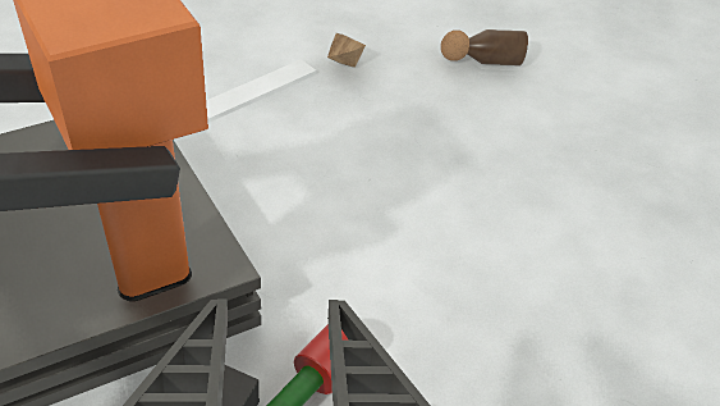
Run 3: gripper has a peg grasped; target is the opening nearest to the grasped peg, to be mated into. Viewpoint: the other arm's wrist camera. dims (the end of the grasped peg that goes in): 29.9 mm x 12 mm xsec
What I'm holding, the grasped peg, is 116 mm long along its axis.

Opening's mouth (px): (154, 281)
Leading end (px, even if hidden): (154, 279)
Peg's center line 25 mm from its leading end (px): (146, 236)
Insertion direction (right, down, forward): [-0.02, 0.59, 0.81]
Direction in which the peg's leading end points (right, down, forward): [-0.02, 0.59, 0.81]
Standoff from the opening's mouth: 1 mm
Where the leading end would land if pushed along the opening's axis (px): (154, 281)

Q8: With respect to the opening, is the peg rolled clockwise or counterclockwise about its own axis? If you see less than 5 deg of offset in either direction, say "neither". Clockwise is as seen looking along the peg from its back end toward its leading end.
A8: neither

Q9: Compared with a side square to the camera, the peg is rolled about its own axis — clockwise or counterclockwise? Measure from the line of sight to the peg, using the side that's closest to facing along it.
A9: Counterclockwise
